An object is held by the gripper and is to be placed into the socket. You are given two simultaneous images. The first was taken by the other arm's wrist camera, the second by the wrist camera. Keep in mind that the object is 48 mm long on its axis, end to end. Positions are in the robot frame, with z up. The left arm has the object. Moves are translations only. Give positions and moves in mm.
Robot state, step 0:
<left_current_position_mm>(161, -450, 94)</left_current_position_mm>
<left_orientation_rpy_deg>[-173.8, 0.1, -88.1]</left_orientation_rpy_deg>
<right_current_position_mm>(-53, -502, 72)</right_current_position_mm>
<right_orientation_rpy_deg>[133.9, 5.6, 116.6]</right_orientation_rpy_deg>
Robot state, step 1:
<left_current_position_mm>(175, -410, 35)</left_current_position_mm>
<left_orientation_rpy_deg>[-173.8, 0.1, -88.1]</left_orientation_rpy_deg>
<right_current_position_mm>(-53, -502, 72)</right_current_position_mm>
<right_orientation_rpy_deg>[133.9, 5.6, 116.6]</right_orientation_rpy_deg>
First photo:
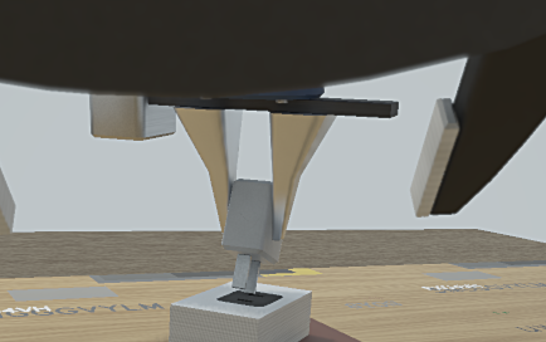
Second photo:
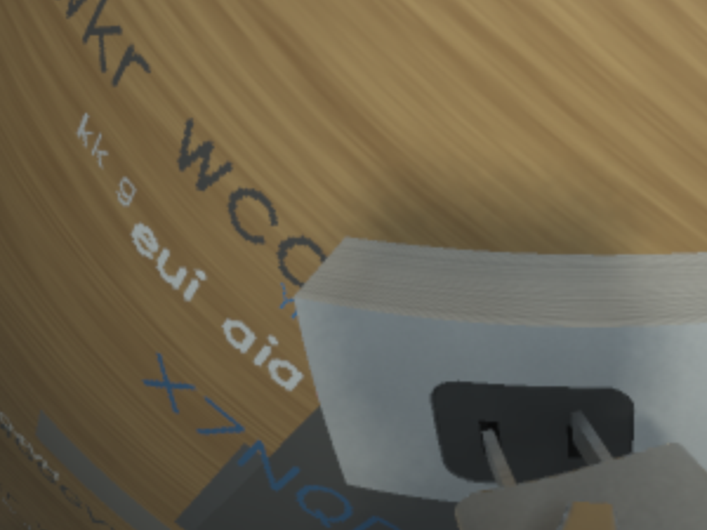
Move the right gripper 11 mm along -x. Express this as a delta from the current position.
(-11, 0, 0)
